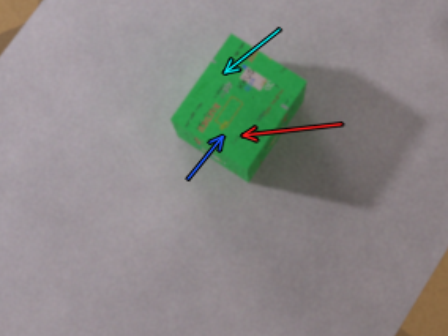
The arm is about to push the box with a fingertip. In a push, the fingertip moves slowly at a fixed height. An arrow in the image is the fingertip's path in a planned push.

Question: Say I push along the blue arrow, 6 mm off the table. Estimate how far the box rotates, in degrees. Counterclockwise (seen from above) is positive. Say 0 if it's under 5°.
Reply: 0

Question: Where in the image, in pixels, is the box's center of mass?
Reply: (240, 109)

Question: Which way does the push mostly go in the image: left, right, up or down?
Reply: up

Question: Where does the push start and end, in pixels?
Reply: From (188, 178) to (222, 136)
